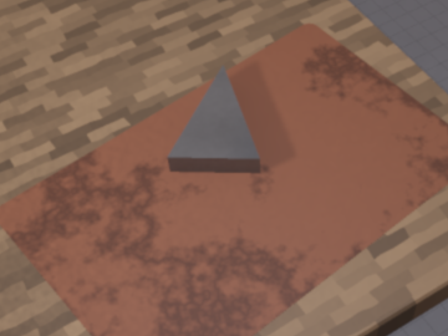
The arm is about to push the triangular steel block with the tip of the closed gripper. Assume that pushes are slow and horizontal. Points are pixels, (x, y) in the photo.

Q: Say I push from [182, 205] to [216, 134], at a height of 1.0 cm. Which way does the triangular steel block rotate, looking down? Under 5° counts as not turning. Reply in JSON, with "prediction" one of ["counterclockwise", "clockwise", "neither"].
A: {"prediction": "neither"}
